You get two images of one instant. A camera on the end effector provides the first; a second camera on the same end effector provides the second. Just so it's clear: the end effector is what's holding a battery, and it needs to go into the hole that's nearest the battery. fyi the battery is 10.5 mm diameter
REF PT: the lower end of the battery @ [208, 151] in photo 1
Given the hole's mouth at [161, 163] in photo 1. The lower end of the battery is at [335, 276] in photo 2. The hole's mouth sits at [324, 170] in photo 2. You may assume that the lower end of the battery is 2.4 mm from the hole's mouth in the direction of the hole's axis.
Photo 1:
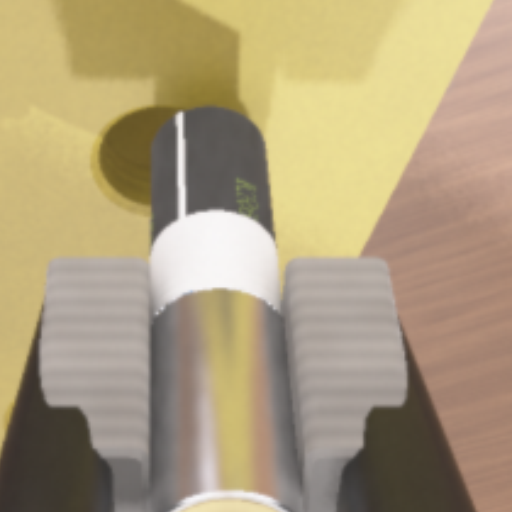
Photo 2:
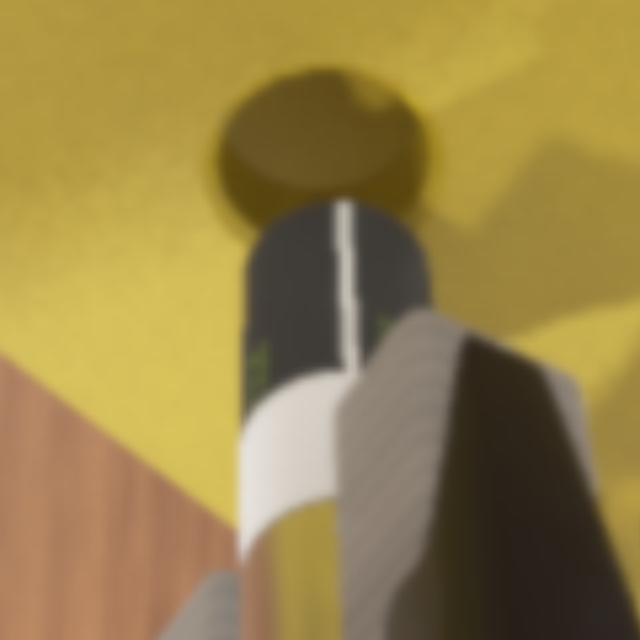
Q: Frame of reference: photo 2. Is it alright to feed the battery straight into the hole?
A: No. Move the battery 5.4 mm toward the viewer. Then push it straight in.
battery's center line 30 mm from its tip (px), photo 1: [220, 392]
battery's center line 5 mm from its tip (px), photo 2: [338, 331]
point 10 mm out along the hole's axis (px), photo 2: [329, 277]
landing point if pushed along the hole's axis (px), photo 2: [334, 250]
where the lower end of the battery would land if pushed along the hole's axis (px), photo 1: [208, 135]
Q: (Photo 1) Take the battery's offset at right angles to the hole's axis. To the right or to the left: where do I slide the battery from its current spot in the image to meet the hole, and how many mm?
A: To the left, 4.4 mm
